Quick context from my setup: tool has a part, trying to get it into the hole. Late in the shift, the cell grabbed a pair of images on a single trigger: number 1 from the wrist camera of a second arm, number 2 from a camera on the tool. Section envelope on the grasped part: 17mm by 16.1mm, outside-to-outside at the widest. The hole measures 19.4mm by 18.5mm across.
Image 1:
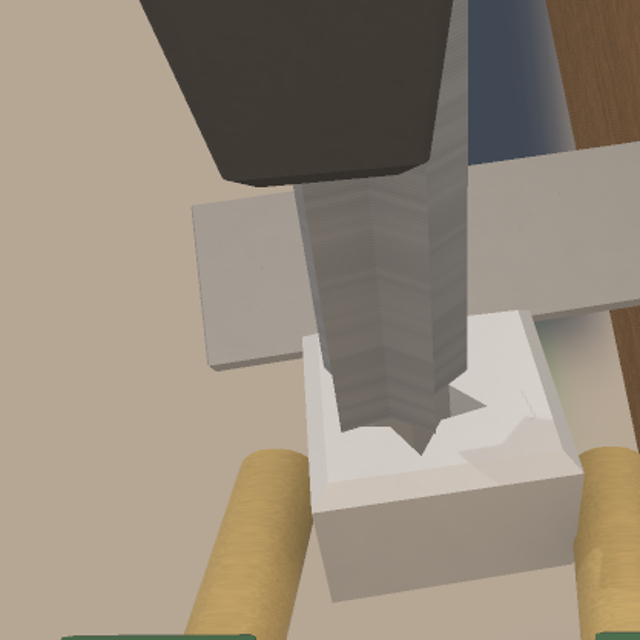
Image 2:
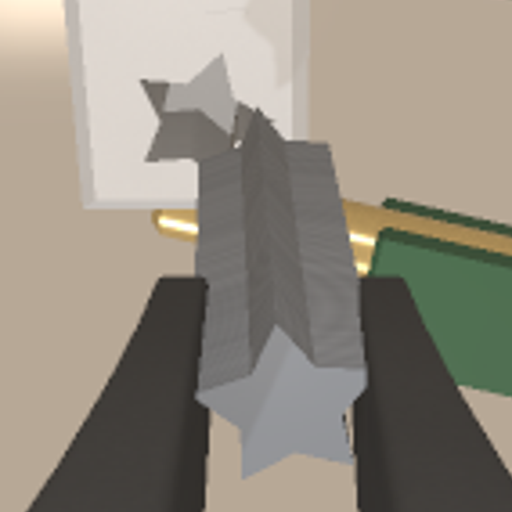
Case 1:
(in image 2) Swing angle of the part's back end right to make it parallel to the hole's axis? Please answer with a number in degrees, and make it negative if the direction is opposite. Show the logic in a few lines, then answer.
Tip at (266, 171)
50 mm back along its center line: (285, 370)
If it were straight, that would be at (260, 374)
The difference has a component of 23.5 px right
At about 10.53 px/mm, that's 23.5 / 10.53 = 2.2 mm
Its back end leans asin(2.2 / 50) = 3° that way, so its tip points left
Final answer: -3
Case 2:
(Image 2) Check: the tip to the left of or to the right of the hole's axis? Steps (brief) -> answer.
Tip at (266, 171), hole at (201, 121)
Gap along the axis ≈ 11.8 mm
Pushed straight in, it lands at (267, 138)
Its miss has a component of 67.3 px right
Scale that way ≈ 7.25 px/mm
Offset = 67.3 / 7.25 = 9.3 mm
Final answer: Right
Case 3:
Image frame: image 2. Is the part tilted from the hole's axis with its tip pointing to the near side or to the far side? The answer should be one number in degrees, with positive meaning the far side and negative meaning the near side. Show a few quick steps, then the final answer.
If it were straight, the part would be seen about 22° from end-on
It's seen about 22° from end-on
Its back end leans 22 - 22 = 0°
Final answer: 0
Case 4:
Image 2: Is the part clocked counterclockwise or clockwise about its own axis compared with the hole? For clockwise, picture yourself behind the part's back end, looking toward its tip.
Counterclockwise
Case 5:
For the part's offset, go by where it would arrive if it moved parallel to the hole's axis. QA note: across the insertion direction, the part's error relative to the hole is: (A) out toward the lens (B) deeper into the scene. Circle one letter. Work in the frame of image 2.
B
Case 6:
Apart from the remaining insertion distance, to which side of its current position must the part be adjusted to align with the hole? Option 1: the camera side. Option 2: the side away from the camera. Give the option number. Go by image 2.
1
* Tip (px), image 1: (393, 385)
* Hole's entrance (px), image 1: (411, 398)
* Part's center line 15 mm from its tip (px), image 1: (385, 288)
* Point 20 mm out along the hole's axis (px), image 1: (401, 280)
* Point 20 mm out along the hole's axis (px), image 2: (192, 178)
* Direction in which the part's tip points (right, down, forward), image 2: [-0.05, -0.51, 0.86]
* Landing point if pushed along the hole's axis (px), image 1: (400, 452)
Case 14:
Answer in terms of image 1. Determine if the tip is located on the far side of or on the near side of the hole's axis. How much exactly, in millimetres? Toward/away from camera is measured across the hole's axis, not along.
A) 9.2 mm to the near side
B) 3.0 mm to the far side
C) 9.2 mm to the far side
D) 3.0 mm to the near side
A
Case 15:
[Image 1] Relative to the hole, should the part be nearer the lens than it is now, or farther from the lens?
Farther
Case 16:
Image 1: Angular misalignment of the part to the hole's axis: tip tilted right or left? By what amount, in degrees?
Left, 1 degree
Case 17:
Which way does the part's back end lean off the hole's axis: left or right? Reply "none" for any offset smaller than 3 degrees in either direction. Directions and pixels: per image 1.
none
